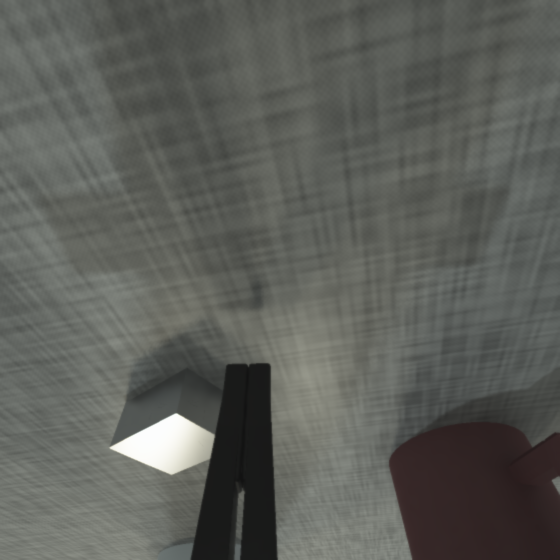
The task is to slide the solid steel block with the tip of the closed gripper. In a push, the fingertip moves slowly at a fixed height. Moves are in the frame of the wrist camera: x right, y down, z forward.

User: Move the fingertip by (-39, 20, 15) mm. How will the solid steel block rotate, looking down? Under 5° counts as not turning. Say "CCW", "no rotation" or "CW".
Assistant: CCW

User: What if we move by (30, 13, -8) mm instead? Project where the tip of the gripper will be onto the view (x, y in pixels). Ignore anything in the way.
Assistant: (345, 418)

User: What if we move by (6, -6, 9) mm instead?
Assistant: (268, 347)

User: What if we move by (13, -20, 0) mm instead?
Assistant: (289, 307)

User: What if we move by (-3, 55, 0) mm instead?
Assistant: (240, 539)
